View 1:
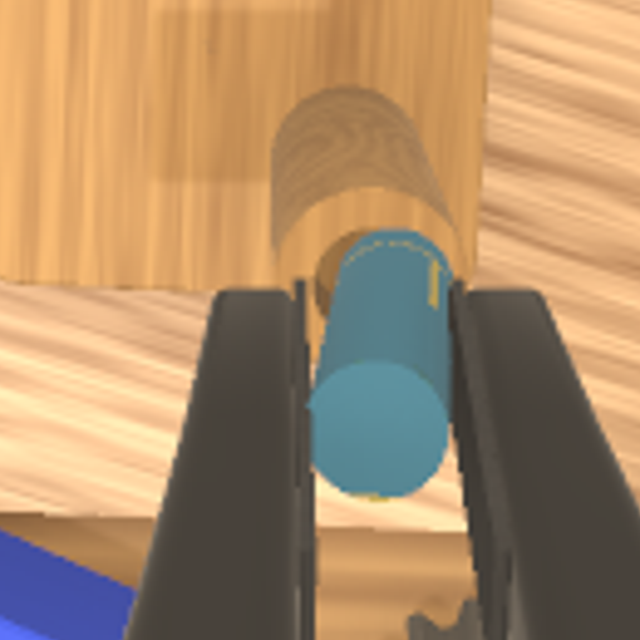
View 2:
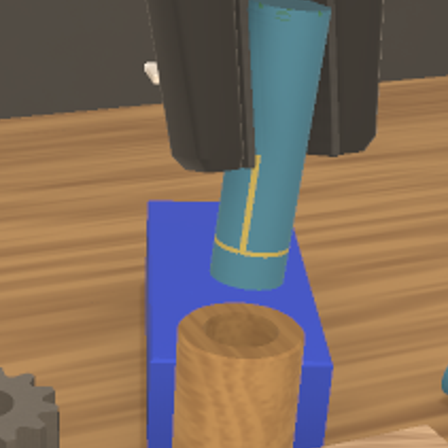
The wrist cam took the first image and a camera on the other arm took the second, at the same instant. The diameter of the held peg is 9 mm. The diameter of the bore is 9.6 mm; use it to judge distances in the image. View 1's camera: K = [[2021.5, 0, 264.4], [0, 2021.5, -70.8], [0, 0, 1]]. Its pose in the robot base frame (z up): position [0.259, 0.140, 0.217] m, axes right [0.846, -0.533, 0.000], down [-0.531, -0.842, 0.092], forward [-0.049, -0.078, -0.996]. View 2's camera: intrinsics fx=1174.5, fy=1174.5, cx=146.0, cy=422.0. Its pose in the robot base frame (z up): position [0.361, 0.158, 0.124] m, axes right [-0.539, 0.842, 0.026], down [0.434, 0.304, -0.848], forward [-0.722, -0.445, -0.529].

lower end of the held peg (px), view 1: [395, 284]
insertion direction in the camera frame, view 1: [0.00, -0.09, 1.00]
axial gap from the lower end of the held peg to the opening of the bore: 9 mm
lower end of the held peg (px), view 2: [246, 275]
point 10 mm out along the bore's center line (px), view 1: [378, 321]
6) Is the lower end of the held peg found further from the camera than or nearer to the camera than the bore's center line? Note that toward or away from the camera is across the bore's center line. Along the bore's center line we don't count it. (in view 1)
nearer
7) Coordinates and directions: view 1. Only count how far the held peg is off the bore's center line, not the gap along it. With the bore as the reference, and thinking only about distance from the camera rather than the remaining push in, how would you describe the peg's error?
Closer to the camera than the target
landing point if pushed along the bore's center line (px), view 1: [388, 256]
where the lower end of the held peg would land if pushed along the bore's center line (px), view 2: [241, 340]
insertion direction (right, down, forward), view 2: [-0.03, 0.85, 0.53]
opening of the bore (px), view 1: [371, 286]
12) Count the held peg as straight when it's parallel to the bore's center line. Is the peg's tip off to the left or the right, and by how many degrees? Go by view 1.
The right, 6°
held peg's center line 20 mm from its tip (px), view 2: [273, 110]
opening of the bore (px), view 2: [241, 329]
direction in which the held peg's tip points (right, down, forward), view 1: [0.10, -0.11, 0.99]
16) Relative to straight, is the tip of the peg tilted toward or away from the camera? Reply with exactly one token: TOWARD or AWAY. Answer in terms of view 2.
TOWARD
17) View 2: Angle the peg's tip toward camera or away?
away
